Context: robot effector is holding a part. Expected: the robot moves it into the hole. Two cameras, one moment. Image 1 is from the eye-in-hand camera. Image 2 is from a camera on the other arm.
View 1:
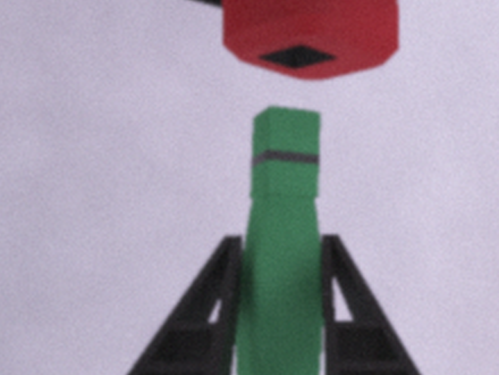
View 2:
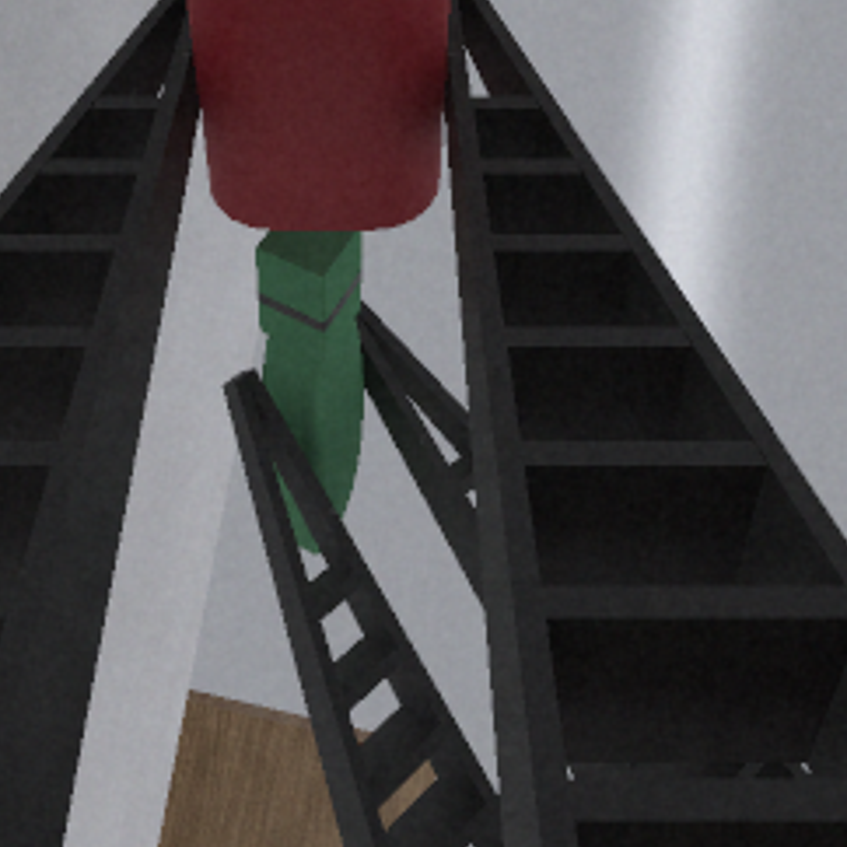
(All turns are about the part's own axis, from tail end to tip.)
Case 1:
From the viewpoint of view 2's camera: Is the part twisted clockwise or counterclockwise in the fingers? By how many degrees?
counterclockwise, 22°
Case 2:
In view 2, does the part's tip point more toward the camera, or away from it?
toward
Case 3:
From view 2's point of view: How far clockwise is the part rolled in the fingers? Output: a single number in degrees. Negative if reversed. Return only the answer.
-22
